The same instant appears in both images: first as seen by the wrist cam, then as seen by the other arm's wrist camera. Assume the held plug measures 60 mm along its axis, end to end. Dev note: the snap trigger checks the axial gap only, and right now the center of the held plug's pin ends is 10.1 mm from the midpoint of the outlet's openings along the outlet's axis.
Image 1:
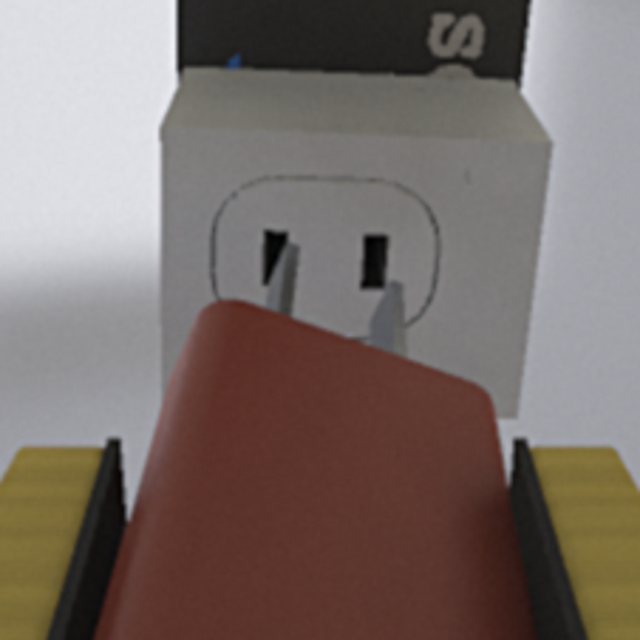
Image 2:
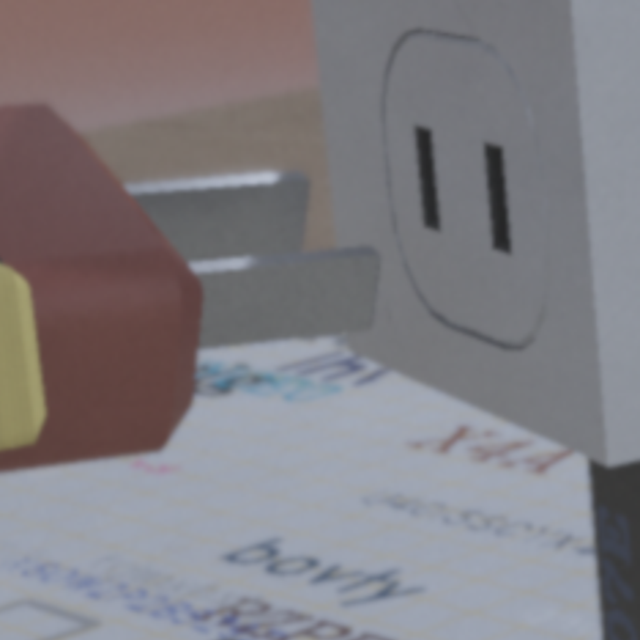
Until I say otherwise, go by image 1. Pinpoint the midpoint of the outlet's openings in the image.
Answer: (324, 260)
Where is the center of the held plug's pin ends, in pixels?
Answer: (335, 281)
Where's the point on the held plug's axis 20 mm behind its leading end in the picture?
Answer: (329, 409)
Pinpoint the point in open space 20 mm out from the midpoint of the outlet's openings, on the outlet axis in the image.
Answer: (327, 359)
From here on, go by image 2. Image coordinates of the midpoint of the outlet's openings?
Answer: (461, 188)
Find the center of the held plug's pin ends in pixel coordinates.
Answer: (339, 248)
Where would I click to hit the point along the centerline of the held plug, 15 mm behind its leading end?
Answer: (150, 267)
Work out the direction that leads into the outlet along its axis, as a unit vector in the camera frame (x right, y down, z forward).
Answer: [0.88, -0.19, 0.44]
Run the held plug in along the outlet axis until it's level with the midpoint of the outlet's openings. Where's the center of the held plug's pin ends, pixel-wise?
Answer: (460, 228)
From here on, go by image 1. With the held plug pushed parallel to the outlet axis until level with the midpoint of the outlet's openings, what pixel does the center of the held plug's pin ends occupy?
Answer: (333, 238)
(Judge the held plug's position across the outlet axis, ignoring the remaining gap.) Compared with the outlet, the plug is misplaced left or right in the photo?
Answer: Right
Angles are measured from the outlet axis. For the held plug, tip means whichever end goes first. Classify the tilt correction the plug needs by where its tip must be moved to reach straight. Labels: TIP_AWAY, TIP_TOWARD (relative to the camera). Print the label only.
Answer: TIP_AWAY
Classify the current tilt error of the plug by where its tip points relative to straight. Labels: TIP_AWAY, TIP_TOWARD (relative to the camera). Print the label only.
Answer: TIP_TOWARD
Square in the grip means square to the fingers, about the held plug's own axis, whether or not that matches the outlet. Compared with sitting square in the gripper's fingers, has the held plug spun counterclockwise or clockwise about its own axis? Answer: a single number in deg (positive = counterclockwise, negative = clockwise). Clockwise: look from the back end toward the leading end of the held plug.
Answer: -22
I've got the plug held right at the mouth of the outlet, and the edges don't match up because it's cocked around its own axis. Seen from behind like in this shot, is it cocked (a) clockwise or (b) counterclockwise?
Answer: a
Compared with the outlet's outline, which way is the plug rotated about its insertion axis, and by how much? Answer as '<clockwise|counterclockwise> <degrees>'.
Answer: clockwise 19
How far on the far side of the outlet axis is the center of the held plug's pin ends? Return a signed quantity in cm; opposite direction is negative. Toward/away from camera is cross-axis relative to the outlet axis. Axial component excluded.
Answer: -0.31
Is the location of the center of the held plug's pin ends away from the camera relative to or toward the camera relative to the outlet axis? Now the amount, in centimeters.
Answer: 0.31 cm toward
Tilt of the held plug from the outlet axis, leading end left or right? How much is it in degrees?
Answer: 3° right
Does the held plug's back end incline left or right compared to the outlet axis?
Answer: left
